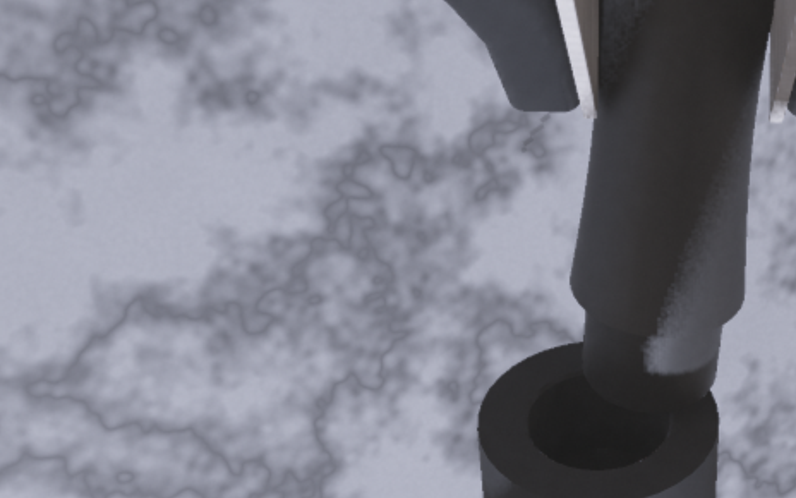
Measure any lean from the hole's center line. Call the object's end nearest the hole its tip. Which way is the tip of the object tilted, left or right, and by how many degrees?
Left, 4 degrees
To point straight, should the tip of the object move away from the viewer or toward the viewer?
away
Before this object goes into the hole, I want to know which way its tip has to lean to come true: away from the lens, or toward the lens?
Away from the lens
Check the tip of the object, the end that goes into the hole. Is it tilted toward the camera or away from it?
Toward the camera
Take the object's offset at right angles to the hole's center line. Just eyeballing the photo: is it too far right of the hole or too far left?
It's too far right.
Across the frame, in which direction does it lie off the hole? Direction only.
right
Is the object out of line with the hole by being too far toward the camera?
No
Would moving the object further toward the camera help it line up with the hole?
Yes
